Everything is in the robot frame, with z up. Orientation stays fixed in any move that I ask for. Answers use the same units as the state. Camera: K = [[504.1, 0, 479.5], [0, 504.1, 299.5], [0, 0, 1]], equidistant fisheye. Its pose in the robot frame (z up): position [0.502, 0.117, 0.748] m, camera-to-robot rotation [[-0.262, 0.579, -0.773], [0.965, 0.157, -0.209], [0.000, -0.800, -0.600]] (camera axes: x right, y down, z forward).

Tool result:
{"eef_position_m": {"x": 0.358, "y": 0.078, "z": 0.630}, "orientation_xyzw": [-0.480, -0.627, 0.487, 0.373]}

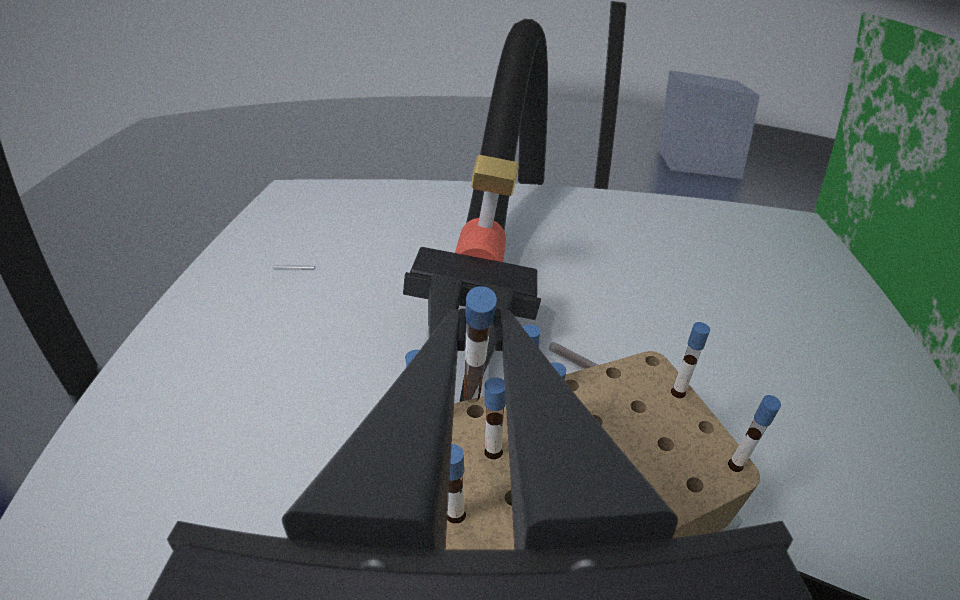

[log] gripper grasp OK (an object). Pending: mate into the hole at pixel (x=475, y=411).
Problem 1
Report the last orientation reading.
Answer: [-0.480, -0.627, 0.487, 0.373]
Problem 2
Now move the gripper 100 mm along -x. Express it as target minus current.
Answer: {"x": -0.100, "y": 0.000, "z": 0.000}
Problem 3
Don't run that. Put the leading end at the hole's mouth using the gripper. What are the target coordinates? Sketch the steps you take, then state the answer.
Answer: Now at {"x": 0.358, "y": 0.078, "z": 0.630}
Move by {"x": -0.017, "y": -0.003, "z": -0.033}
x: 0.358 - 0.017 = 0.341
y: 0.078 - 0.003 = 0.075
z: 0.630 - 0.033 = 0.597
Answer: {"x": 0.341, "y": 0.075, "z": 0.597}
